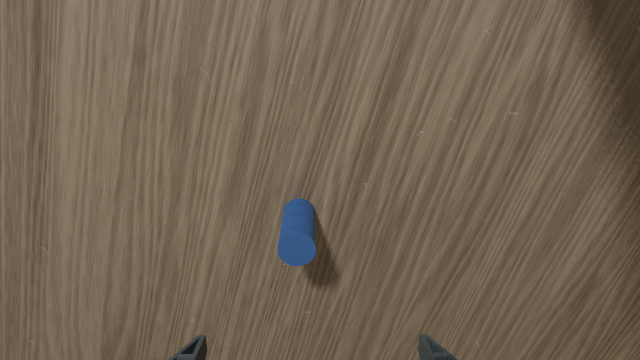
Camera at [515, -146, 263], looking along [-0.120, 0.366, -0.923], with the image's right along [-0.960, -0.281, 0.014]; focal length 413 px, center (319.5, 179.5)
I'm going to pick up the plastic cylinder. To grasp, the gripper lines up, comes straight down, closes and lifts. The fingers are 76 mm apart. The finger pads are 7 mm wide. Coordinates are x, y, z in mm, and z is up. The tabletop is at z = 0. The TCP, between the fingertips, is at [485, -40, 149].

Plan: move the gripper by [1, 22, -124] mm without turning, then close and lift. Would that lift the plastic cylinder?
Yes

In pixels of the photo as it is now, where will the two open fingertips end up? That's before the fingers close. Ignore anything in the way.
[245, 225] and [361, 225]

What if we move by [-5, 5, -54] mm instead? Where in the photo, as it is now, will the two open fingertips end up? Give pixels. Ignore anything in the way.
[240, 269] and [397, 269]

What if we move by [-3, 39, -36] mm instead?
[215, 347] and [376, 346]
